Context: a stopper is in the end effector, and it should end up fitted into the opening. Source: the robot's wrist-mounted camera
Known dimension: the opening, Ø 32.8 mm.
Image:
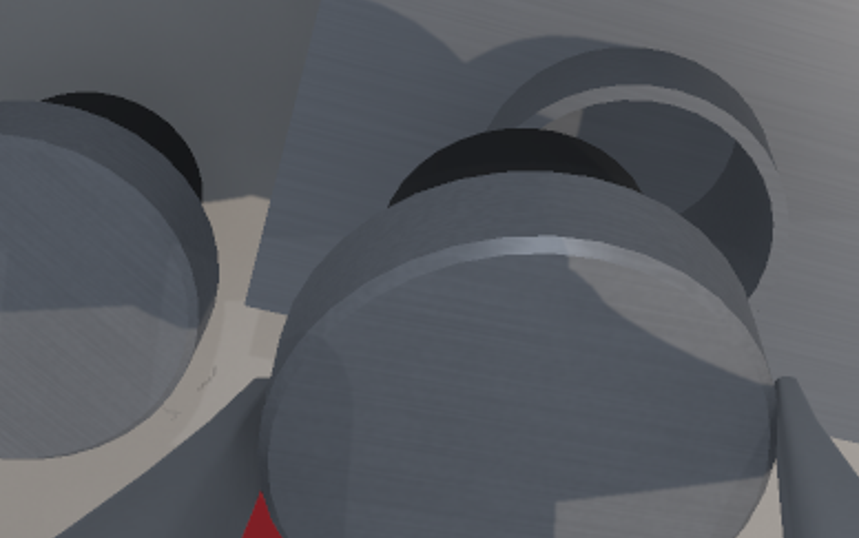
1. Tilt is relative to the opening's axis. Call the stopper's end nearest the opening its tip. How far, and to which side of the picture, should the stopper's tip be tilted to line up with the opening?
2.9° to the right
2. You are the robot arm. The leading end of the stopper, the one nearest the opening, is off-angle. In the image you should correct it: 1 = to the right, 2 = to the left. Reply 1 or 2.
1
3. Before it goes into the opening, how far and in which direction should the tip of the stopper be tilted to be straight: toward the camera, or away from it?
5.4° away from the camera
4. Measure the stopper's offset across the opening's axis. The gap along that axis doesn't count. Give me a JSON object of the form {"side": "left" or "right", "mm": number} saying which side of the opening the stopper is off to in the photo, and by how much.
{"side": "left", "mm": 12.3}
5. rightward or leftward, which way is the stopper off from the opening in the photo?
leftward
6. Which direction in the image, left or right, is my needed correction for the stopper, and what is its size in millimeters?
Right, 12.3 mm
